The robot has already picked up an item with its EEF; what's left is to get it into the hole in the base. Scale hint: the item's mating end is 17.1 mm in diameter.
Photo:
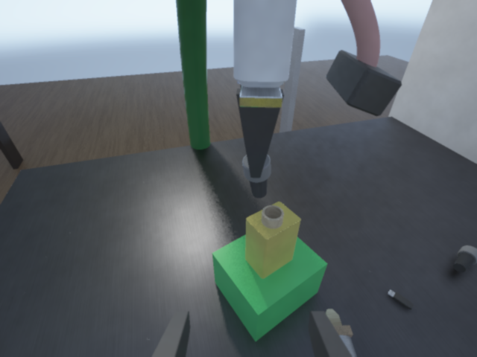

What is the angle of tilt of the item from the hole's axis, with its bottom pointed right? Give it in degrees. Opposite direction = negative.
5.4
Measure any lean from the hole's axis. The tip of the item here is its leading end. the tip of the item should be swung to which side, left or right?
left
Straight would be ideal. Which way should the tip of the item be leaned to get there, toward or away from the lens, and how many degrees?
Toward the lens, 11.8°
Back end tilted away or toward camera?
toward
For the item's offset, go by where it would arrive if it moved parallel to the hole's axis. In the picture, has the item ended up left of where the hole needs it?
Yes
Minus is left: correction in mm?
15 mm
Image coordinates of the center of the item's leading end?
(259, 192)
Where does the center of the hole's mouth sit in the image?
(272, 212)
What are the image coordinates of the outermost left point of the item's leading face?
(252, 192)
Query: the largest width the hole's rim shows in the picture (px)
17
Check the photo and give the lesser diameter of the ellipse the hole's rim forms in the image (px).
12
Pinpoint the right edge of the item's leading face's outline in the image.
(266, 192)
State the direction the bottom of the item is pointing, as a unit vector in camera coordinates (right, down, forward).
[0.12, 0.65, 0.75]
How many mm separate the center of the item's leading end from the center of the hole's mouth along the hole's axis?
26 mm
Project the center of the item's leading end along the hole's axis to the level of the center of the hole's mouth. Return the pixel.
(258, 211)
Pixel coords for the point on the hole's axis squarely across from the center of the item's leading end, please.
(275, 193)
